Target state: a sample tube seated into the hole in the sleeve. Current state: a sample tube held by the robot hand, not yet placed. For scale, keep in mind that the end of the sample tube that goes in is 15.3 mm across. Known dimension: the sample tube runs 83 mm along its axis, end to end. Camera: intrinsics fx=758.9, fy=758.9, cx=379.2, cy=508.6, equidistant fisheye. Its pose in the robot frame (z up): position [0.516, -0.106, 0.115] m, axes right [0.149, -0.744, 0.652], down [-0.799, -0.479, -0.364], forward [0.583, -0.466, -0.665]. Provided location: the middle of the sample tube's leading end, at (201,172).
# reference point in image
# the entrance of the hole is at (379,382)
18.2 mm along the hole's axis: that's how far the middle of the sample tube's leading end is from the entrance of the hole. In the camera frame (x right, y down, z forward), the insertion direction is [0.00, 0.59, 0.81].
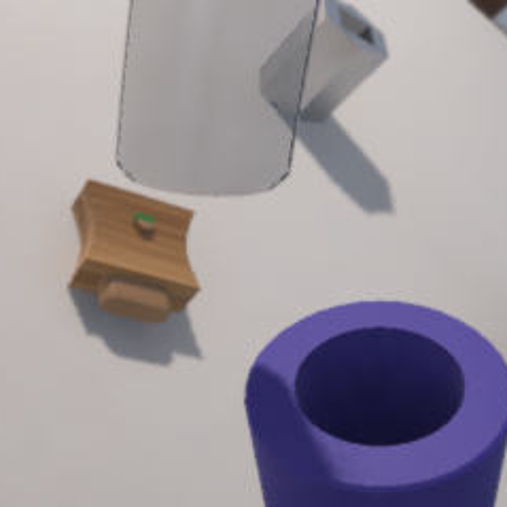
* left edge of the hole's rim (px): (294,390)
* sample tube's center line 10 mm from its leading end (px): (215,61)
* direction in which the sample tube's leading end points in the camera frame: [-0.20, 0.75, 0.63]
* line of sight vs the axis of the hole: 46°
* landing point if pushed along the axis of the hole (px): (228,329)
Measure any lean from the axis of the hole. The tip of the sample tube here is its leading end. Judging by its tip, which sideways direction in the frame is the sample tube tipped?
Left
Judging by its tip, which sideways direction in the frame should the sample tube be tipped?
Right
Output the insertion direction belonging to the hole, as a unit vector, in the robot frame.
[0.00, -0.66, -0.75]
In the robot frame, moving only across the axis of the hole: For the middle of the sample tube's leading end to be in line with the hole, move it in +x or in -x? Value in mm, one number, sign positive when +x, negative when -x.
-5.7
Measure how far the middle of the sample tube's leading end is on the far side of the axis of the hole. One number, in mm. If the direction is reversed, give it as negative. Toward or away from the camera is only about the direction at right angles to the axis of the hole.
10.1
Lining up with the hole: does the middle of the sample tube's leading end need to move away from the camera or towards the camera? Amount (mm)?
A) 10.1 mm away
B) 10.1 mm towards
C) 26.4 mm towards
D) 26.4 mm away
B
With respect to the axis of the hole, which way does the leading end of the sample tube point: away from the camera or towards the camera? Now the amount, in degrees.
towards, 12°
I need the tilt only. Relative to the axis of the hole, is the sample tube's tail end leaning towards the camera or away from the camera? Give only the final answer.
away
